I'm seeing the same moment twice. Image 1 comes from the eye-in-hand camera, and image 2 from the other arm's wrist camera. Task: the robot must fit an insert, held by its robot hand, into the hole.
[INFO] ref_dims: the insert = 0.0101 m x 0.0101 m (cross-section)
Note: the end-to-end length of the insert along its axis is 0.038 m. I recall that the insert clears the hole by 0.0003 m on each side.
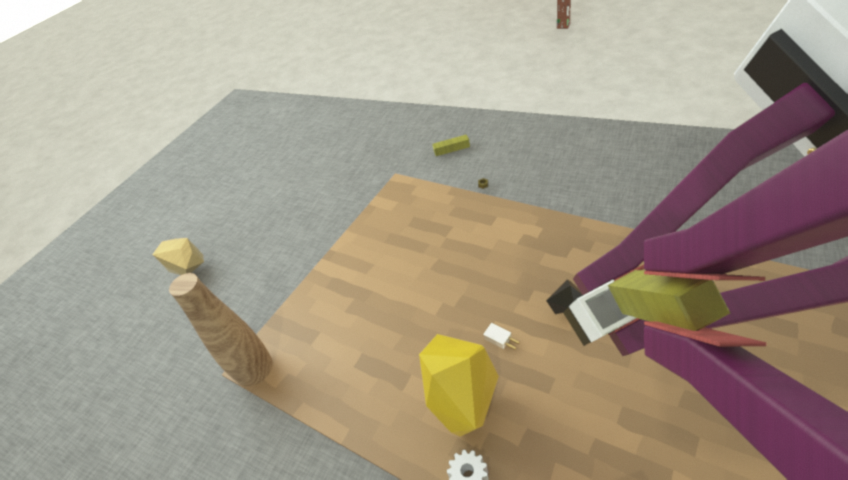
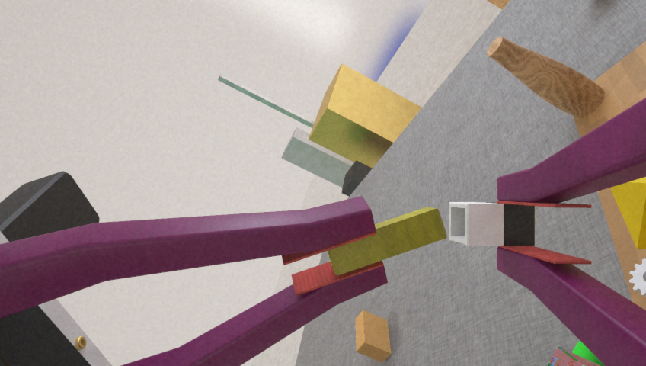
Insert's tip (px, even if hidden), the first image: [627, 291]
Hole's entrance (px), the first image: [607, 307]
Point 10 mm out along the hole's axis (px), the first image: [617, 301]
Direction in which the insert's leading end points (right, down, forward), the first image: [-0.04, 0.03, 1.00]
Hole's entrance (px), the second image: [457, 222]
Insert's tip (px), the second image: [437, 221]
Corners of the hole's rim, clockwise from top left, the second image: [450, 206], [465, 208], [465, 240], [450, 236]
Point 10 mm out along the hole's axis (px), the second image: [430, 222]
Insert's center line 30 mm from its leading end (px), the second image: [353, 250]
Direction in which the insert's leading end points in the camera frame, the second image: [0.95, -0.31, 0.05]
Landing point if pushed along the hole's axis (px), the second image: [464, 221]
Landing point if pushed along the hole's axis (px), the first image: [618, 298]

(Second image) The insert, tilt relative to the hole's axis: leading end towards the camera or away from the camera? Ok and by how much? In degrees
Towards, 4°

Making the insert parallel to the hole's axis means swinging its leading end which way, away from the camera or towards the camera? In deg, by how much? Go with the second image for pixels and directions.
Away, 4°

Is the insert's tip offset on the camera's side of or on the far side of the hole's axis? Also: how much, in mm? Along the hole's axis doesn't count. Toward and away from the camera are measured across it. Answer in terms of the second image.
Camera's side, 5 mm

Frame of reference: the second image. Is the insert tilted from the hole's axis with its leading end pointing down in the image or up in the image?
Up

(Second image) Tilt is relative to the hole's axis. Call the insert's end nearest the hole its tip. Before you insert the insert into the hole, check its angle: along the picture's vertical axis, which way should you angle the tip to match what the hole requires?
Down

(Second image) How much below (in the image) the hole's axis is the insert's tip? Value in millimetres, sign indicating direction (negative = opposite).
-1

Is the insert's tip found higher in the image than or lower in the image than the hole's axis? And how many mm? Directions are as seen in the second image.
Higher, 1 mm

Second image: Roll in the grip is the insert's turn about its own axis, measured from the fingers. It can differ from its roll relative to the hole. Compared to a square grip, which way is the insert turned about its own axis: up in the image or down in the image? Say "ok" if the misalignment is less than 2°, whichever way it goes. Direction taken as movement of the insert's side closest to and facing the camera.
Up
